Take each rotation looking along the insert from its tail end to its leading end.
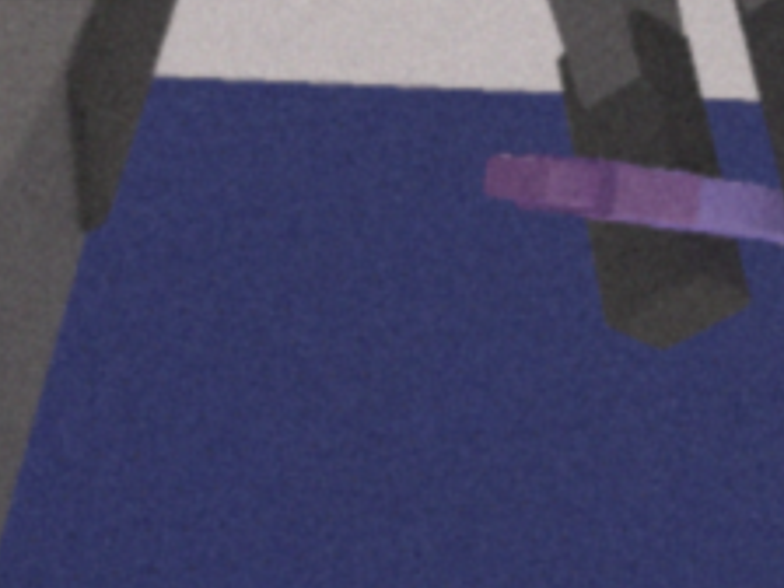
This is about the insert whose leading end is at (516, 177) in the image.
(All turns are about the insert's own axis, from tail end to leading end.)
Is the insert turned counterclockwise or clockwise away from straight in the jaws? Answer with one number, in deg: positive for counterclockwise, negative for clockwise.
30
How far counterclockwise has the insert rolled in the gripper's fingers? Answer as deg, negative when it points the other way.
30
